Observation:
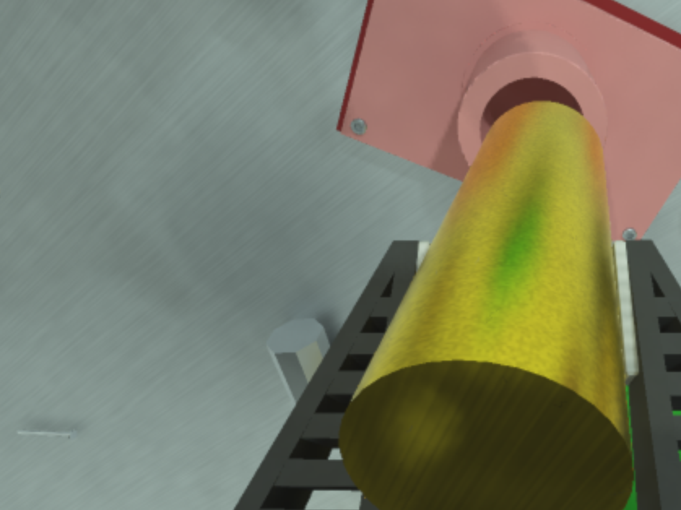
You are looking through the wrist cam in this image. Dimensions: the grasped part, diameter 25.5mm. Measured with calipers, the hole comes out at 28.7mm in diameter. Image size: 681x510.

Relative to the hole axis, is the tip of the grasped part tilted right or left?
Right

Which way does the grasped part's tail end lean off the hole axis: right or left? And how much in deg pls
Left, 6°

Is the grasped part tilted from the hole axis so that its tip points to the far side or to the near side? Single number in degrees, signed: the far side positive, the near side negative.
1

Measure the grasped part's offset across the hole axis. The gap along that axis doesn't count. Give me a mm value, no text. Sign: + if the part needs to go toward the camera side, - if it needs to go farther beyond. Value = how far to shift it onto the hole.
-5

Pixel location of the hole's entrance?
[532, 131]

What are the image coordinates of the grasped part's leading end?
[541, 163]

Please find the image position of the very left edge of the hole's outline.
[480, 136]

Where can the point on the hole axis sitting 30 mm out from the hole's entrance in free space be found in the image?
[534, 175]

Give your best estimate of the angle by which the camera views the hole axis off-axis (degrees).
18°

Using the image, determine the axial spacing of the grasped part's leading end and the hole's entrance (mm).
36 mm

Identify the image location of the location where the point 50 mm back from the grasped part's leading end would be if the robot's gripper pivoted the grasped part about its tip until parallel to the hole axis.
[555, 311]

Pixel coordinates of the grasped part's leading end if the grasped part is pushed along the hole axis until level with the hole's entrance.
[537, 113]
